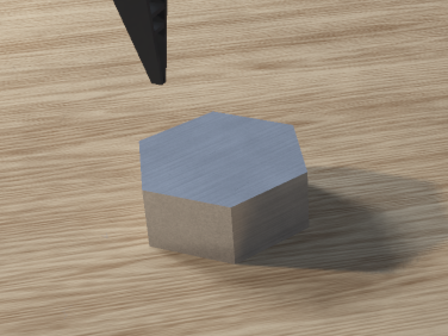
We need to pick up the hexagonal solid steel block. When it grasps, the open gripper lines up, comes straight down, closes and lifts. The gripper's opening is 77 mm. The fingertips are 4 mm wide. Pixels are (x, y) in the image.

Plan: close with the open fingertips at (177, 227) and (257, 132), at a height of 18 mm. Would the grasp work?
Yes.
